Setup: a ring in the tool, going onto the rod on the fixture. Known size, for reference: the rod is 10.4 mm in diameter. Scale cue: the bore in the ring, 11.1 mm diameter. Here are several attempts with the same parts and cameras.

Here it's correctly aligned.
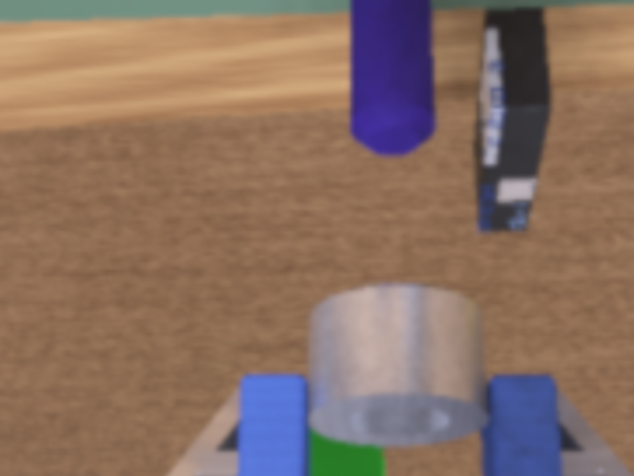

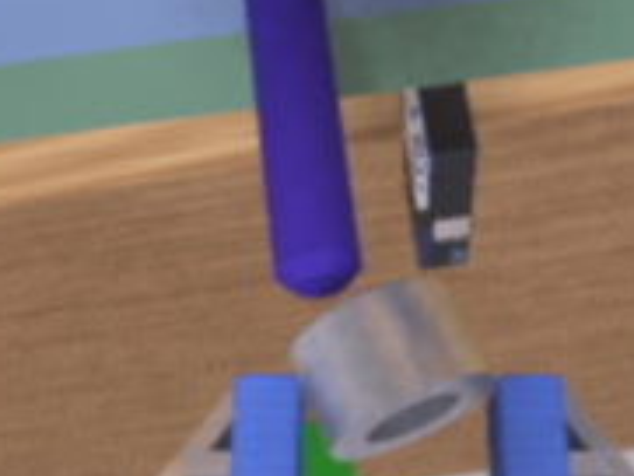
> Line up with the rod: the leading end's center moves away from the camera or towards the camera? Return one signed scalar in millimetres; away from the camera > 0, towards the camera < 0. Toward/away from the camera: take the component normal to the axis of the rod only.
2.0
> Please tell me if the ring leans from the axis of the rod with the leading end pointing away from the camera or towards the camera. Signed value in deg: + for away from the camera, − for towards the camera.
-1
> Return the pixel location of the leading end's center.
(367, 324)
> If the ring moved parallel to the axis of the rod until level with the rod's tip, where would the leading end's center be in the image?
(360, 274)
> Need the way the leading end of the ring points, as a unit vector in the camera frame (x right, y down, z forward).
[-0.40, -0.86, 0.32]

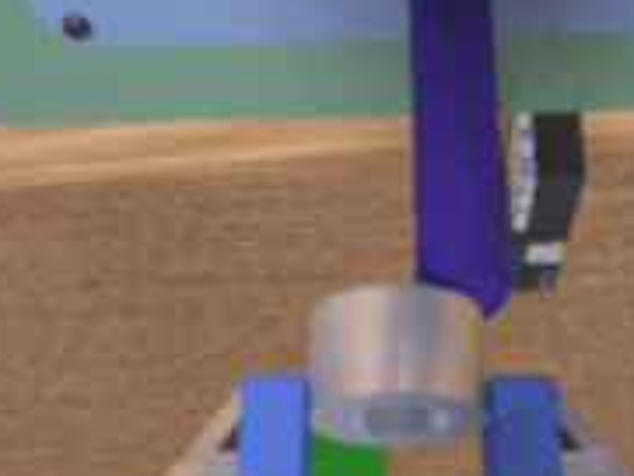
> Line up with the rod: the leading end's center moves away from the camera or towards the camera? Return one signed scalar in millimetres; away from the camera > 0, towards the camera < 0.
-0.3
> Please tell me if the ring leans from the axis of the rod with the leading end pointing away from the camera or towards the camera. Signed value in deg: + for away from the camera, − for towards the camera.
0
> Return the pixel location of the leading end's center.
(395, 319)
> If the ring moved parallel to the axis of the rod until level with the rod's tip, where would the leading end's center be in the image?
(395, 317)
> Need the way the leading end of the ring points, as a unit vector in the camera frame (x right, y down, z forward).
[0.00, -0.93, 0.36]

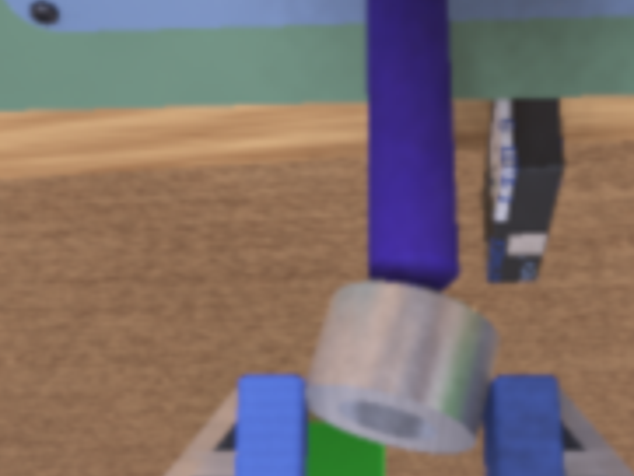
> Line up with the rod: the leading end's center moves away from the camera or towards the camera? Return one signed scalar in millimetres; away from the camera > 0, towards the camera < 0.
0.0
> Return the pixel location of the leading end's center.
(415, 321)
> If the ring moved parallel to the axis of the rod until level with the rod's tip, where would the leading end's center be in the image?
(414, 290)
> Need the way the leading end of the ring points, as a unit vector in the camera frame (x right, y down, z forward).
[0.27, -0.91, 0.32]

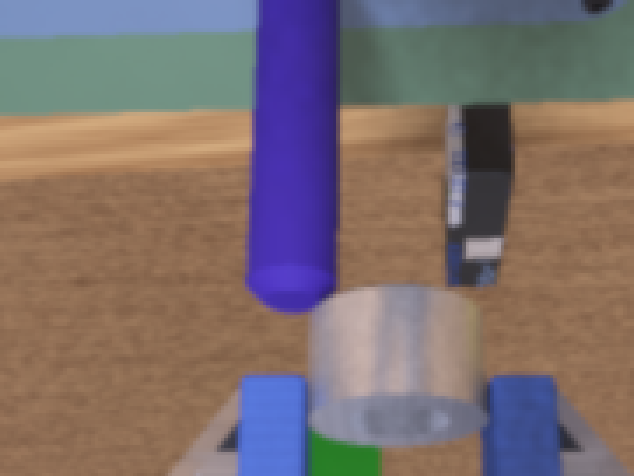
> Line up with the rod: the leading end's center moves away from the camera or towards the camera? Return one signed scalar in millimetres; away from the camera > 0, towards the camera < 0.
-0.4
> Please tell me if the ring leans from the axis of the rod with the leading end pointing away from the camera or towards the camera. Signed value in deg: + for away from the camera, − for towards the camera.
0
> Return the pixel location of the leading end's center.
(395, 319)
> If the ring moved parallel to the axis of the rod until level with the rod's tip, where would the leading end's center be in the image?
(395, 303)
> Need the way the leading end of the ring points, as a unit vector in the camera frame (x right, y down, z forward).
[0.00, -0.94, 0.35]

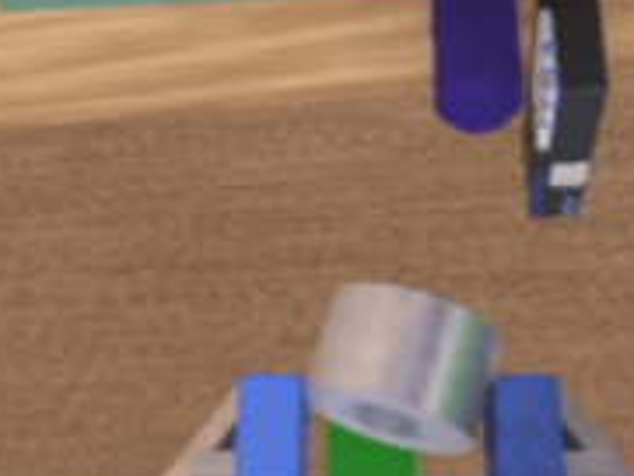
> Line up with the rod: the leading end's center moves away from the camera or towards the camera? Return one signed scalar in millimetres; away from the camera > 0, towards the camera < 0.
-3.4
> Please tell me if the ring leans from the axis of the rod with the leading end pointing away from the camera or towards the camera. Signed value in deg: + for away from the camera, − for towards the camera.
0
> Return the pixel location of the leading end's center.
(417, 321)
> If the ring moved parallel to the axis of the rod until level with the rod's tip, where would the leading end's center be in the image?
(412, 139)
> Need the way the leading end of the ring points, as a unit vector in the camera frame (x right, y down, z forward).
[0.31, -0.91, 0.29]

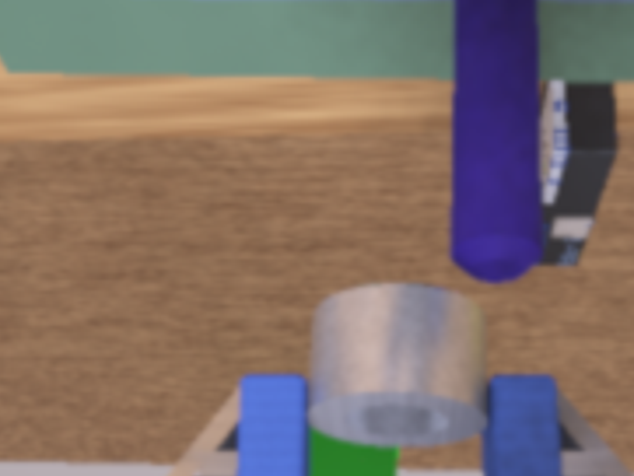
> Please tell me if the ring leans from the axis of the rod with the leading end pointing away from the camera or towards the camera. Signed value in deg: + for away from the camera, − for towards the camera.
2
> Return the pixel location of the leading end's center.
(399, 319)
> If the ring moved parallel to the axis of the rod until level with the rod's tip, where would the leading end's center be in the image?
(401, 269)
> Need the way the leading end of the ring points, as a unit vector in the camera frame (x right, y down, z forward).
[0.04, -0.93, 0.36]

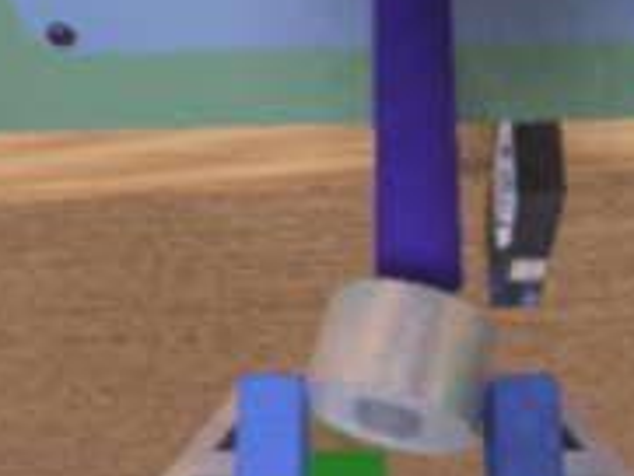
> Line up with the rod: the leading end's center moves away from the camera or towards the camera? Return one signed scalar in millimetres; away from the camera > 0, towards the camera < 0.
2.9
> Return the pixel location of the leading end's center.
(414, 321)
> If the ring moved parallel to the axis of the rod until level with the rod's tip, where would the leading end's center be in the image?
(414, 289)
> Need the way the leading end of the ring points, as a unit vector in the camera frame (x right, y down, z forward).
[0.27, -0.89, 0.36]
